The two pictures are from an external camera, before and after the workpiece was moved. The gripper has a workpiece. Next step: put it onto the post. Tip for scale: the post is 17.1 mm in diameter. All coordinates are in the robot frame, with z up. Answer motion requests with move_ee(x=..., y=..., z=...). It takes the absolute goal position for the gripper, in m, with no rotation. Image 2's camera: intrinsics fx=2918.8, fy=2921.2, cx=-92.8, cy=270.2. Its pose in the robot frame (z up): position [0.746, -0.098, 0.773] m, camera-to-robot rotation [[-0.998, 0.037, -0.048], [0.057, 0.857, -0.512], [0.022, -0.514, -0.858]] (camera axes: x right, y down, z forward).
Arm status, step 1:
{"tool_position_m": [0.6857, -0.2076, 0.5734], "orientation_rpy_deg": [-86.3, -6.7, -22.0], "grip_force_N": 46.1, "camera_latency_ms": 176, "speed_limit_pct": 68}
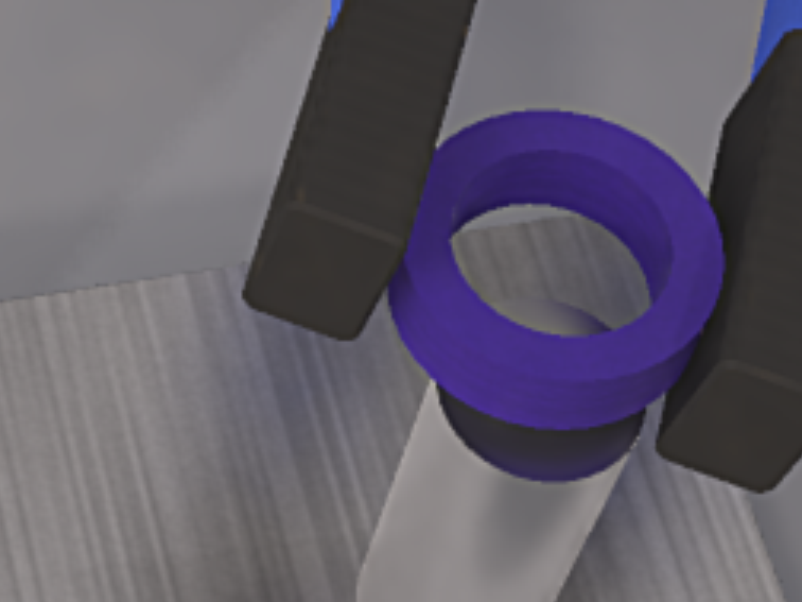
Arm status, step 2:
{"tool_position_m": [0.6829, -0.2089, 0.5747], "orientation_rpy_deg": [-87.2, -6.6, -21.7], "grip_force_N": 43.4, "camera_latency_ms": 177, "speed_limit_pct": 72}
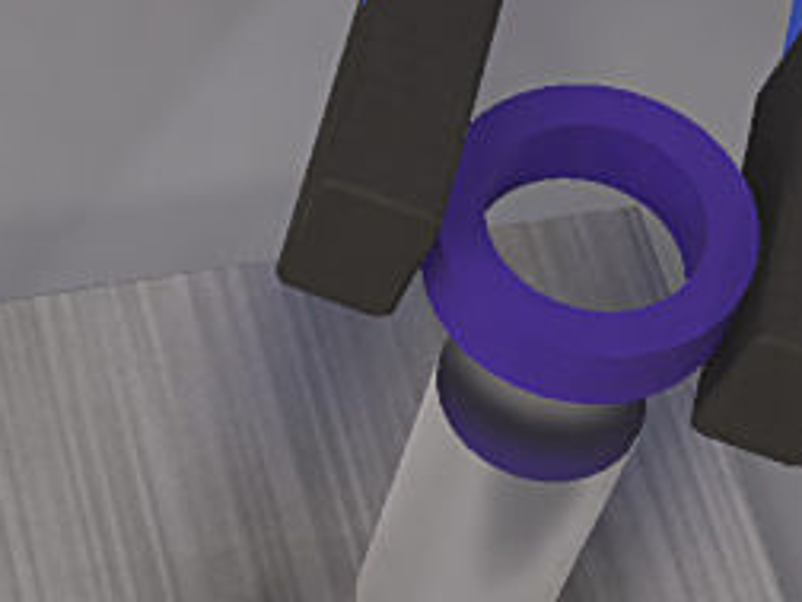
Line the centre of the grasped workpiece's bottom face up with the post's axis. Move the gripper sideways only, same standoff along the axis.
move_ee(x=0.6864, y=-0.2003, z=0.5747)
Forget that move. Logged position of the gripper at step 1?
[0.6857, -0.2076, 0.5734]
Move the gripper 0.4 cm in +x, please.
move_ee(x=0.6869, y=-0.2089, z=0.5747)
